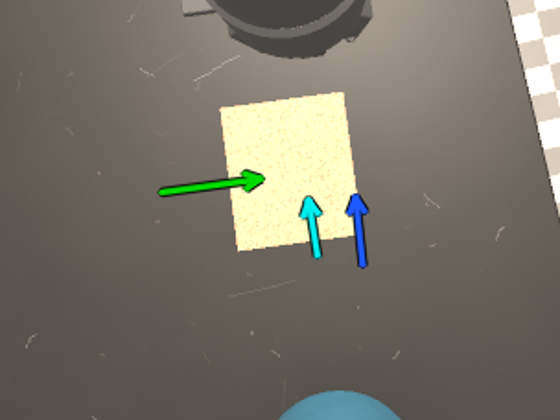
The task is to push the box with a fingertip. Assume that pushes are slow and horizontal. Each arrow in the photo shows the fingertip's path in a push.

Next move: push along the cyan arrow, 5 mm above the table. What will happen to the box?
It slides along with almost no turn.
